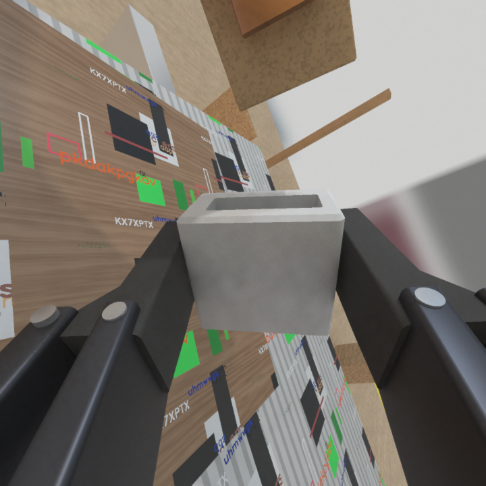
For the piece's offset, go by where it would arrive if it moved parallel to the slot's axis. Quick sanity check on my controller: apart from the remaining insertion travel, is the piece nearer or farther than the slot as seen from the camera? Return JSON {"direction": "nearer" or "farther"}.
{"direction": "farther"}

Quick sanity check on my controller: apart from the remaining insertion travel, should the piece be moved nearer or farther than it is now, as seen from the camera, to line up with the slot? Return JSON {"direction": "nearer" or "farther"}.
{"direction": "nearer"}

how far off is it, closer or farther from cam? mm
farther, 15.2 mm

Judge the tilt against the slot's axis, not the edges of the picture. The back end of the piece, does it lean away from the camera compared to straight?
No

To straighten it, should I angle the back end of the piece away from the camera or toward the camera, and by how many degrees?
Away from the camera, 5 degrees

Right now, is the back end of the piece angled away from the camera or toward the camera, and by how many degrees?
Toward the camera, 5 degrees

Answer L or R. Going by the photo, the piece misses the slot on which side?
R

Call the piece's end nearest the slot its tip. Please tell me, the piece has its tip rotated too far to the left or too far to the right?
Too far to the right.
